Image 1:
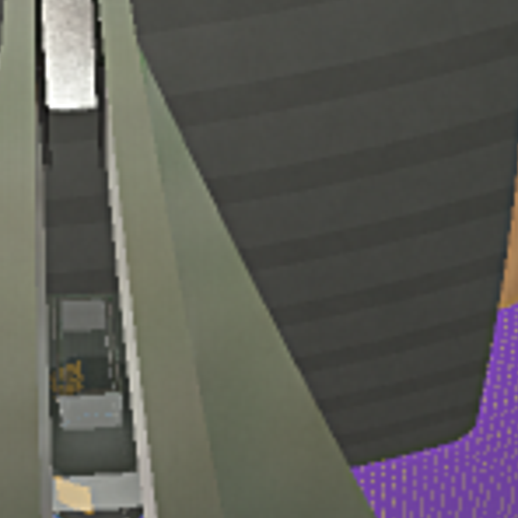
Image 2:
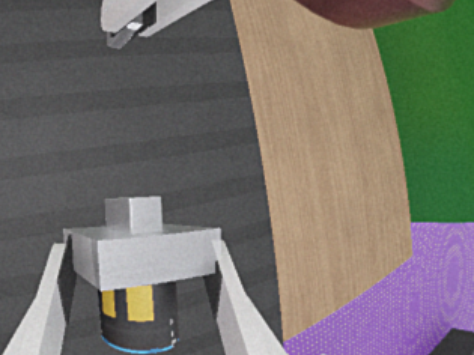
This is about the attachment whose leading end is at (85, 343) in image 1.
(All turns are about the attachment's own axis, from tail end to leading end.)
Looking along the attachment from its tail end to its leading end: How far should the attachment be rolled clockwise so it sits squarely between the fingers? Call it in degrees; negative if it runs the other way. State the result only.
-22
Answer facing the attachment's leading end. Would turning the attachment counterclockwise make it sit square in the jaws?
no
